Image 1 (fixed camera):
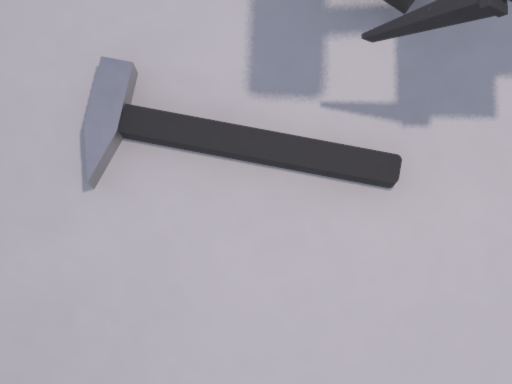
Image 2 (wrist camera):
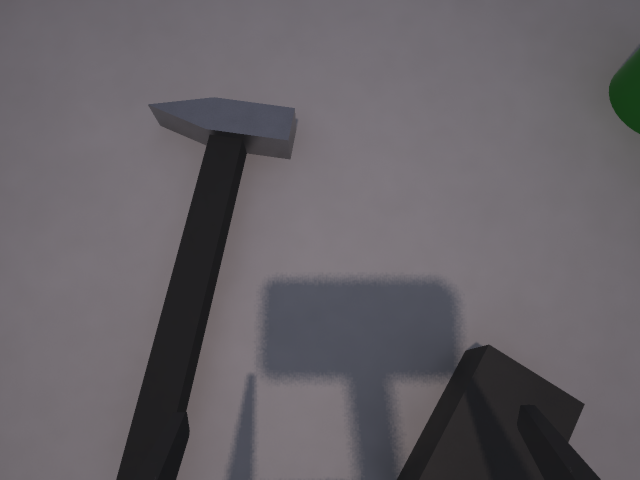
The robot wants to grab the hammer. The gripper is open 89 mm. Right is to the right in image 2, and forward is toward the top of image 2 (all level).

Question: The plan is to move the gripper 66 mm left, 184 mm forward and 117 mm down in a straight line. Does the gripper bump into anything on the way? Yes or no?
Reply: Yes
